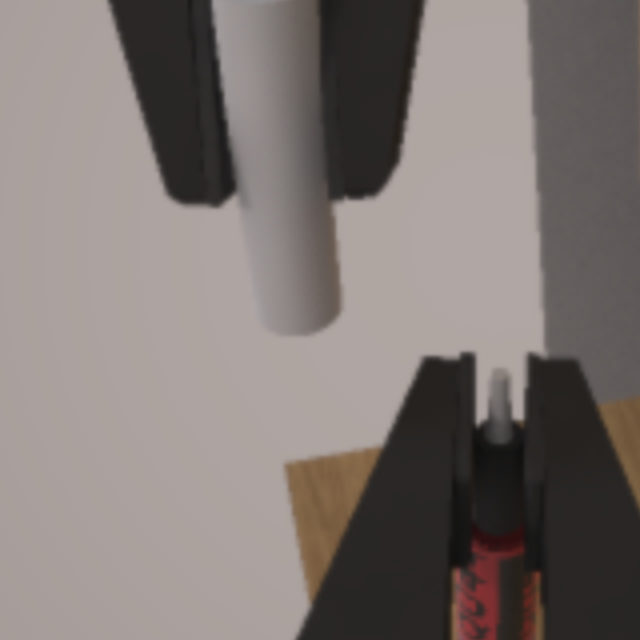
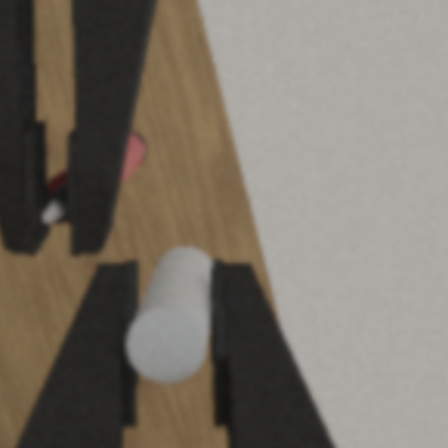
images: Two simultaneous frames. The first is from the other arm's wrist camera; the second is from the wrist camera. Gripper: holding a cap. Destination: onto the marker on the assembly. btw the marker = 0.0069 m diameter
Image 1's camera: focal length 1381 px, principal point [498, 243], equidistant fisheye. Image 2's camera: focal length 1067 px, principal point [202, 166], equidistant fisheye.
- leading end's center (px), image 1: [298, 307]
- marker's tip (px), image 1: [500, 373]
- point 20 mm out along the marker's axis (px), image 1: [502, 244]
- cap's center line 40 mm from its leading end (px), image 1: [268, 33]
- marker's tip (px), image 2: [48, 217]
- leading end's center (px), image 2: [184, 276]
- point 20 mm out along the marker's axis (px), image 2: [26, 235]
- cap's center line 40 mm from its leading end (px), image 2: [169, 332]
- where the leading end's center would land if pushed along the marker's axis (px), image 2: [184, 276]
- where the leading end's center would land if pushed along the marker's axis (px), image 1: [298, 308]
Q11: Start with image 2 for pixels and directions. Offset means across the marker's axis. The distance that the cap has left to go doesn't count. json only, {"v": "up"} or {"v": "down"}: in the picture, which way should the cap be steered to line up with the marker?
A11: {"v": "up"}
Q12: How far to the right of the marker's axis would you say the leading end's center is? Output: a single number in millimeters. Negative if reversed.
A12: 25
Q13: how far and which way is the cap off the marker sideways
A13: 25 mm right
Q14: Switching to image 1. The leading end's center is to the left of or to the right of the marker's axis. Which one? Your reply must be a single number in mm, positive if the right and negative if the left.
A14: -24
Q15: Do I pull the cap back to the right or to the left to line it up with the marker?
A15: right
